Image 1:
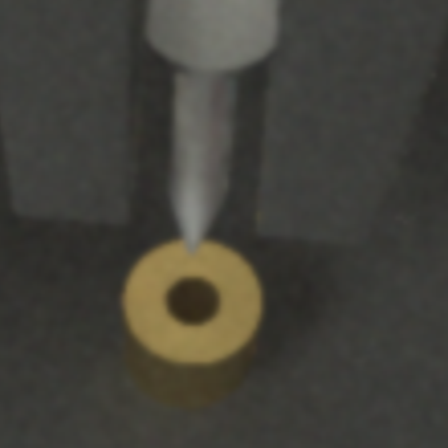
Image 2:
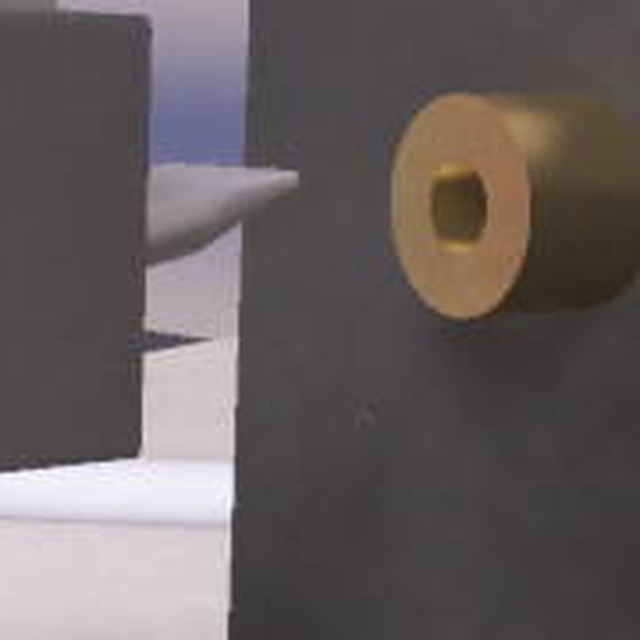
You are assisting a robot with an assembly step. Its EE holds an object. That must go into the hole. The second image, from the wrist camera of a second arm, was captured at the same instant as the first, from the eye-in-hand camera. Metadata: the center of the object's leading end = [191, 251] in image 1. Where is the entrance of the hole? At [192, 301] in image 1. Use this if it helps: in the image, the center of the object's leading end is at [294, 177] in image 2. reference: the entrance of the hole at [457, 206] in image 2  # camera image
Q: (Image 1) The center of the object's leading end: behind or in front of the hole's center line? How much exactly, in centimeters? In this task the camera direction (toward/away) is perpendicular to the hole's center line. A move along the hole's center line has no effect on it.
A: in front, 0.2 cm
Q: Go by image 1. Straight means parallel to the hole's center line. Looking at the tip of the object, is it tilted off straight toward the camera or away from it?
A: Toward
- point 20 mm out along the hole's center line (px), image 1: [204, 189]
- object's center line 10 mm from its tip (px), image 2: [151, 217]
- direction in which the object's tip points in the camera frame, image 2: [0.79, -0.27, 0.55]
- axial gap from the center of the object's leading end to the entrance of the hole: 1.3 cm
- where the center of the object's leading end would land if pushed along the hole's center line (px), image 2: [465, 173]
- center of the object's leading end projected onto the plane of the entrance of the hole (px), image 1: [185, 319]
